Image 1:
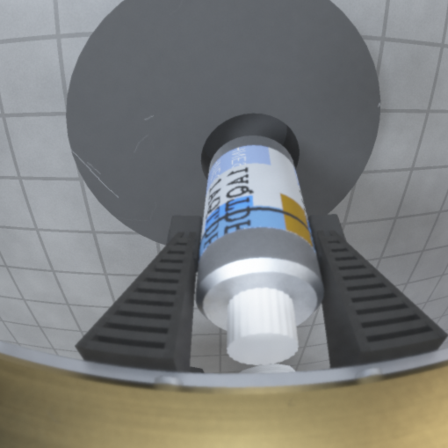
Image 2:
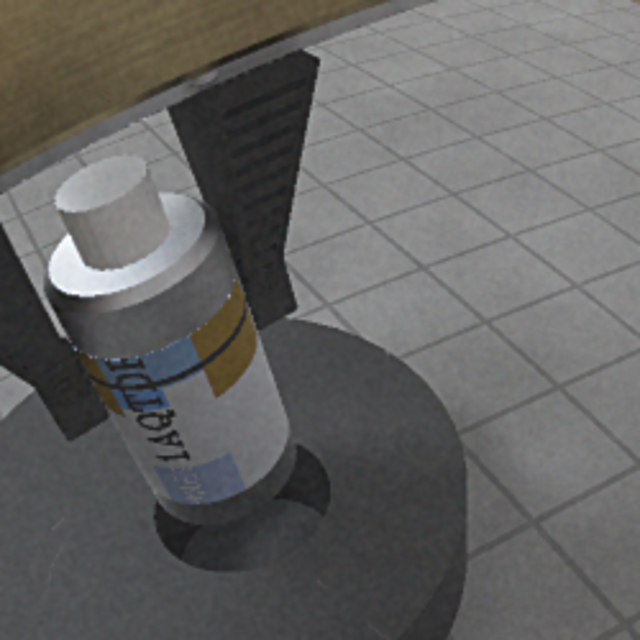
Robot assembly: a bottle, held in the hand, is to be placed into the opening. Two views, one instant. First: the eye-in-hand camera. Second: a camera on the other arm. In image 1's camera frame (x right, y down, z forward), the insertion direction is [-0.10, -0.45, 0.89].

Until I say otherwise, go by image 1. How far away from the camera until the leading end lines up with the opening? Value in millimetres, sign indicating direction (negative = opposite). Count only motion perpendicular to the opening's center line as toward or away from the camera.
1.1
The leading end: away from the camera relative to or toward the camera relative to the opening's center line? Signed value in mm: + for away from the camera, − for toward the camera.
-1.1
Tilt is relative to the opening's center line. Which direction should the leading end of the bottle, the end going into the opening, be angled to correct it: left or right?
left
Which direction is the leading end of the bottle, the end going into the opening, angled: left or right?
right
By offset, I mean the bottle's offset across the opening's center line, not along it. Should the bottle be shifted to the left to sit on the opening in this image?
No
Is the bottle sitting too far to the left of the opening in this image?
Yes
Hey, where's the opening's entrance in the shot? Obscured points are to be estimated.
(251, 159)
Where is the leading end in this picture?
(251, 170)
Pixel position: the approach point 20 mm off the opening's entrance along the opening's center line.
(258, 188)
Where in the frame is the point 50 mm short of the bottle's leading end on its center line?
(258, 274)
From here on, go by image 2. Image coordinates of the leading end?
(226, 469)
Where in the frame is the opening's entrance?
(241, 499)
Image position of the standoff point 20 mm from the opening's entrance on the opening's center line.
(222, 434)
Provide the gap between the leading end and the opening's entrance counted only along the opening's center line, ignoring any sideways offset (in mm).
9.5 mm
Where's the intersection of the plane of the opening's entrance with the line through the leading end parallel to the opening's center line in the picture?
(235, 499)
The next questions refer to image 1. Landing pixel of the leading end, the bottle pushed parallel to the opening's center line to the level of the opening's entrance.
(248, 157)
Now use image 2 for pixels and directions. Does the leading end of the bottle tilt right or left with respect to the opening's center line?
right
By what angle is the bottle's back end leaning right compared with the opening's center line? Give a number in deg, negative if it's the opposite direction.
-6
